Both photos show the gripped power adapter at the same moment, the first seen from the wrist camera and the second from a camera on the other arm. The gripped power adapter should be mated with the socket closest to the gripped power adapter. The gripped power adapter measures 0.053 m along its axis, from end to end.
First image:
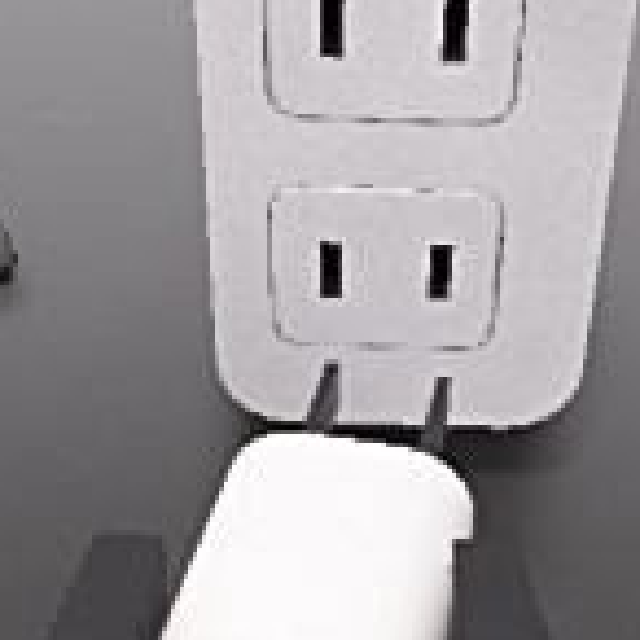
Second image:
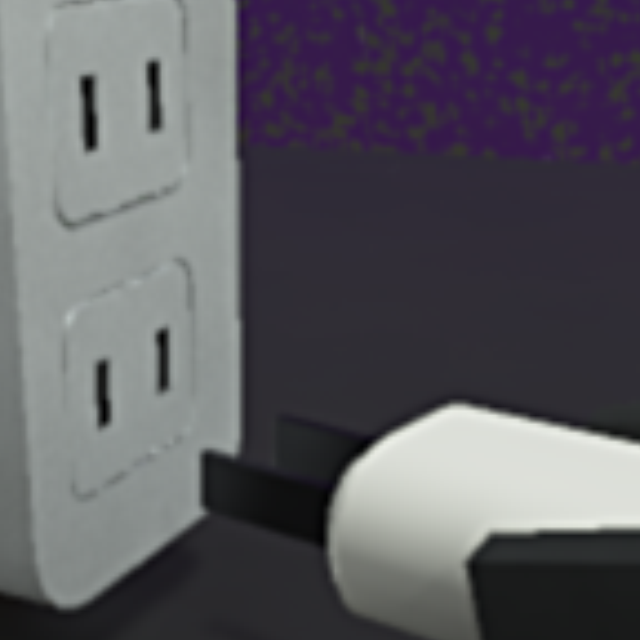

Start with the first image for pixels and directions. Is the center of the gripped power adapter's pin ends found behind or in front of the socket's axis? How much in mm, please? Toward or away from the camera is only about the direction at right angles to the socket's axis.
Behind, 7.8 mm

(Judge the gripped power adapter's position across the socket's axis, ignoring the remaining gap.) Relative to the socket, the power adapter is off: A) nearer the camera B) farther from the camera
B

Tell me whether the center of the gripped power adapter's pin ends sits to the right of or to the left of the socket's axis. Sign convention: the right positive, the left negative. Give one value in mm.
0.2

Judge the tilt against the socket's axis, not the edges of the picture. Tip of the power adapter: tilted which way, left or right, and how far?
11° to the right
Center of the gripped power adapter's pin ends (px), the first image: (388, 389)
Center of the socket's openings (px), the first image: (385, 272)
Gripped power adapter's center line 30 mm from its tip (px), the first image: (333, 565)
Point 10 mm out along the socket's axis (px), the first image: (386, 320)
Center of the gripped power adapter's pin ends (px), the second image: (240, 459)
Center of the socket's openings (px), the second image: (133, 376)
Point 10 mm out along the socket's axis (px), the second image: (215, 388)
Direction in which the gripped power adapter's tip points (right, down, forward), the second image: [-0.70, -0.21, 0.68]
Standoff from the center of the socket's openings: 12.5 mm
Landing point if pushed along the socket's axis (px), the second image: (138, 441)
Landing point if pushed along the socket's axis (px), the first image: (387, 328)

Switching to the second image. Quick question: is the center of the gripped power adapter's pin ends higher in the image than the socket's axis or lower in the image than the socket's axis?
Lower
